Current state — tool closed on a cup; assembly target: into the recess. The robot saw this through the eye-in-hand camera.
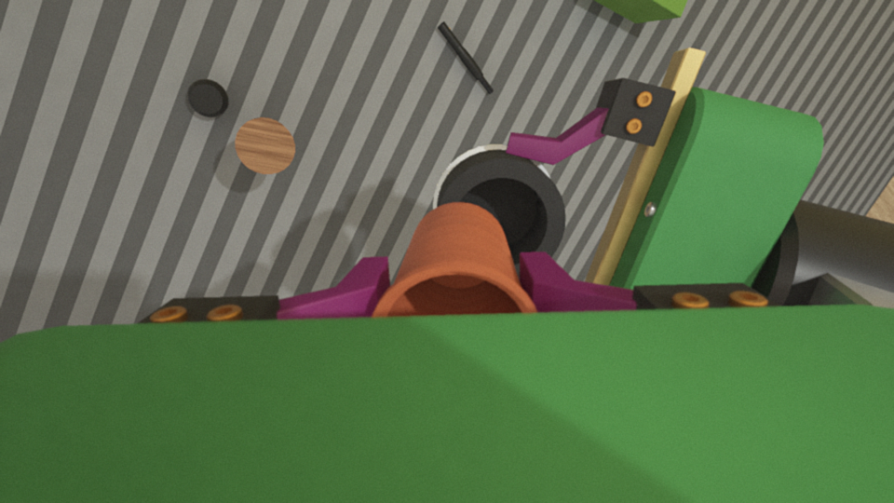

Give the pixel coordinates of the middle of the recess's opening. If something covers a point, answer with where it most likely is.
[500, 224]
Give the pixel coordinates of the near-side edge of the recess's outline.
[492, 179]
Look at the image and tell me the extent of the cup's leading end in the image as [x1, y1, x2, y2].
[412, 202, 505, 289]
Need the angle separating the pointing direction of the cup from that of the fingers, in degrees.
4°
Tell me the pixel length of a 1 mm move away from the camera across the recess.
2.8
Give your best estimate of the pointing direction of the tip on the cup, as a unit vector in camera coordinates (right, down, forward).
[0.04, -0.38, 0.92]
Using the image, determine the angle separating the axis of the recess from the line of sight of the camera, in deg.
19°
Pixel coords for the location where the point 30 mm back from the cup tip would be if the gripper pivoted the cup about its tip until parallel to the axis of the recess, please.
[461, 295]
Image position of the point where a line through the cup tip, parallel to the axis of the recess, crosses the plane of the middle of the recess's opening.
[457, 224]
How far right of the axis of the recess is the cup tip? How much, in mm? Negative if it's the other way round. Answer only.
-14
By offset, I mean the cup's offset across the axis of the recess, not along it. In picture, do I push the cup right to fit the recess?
Yes
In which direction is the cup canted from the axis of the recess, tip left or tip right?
Right
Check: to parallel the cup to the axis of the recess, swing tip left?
Yes
